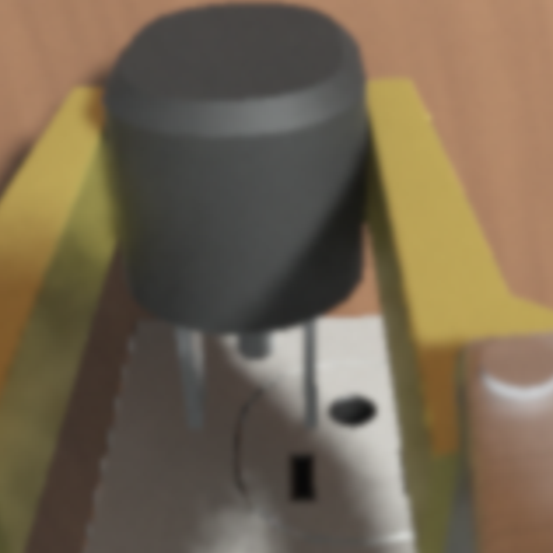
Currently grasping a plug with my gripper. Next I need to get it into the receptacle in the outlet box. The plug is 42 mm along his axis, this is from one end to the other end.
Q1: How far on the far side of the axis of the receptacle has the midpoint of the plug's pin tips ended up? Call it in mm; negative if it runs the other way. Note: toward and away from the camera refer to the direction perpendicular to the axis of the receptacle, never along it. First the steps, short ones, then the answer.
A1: Leading end at (255, 382), receptacle at (355, 443)
Gap along the axis ≈ 7.0 mm
Pushed straight in, it lands at (257, 424)
Its miss has a component of 21.8 px further from the camera
Scale that way ≈ 5.75 px/mm
Offset = 21.8 / 5.75 = 3.8 mm
=> 3.8
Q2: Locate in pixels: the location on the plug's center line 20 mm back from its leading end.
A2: (246, 243)
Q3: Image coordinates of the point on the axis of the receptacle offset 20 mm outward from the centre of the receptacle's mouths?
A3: (359, 314)
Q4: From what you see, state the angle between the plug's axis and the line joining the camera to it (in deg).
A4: 48 degrees
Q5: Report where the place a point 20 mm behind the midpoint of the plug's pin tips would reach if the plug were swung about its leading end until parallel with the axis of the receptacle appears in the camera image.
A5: (247, 243)
